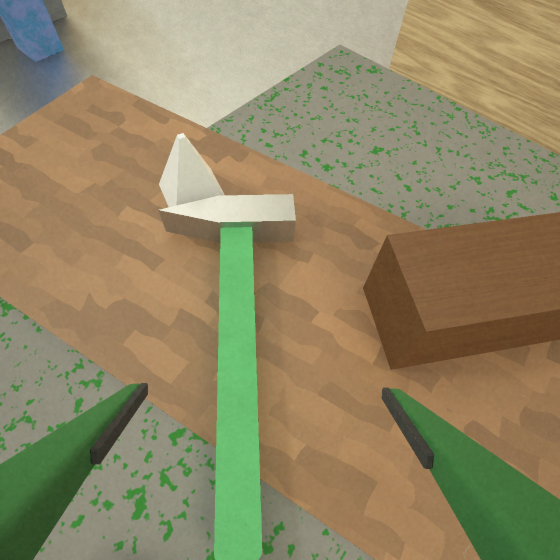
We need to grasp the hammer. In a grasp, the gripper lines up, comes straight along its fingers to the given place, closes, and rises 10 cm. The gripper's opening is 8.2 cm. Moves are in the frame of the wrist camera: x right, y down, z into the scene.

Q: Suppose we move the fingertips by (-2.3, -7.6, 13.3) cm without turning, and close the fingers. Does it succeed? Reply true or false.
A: false
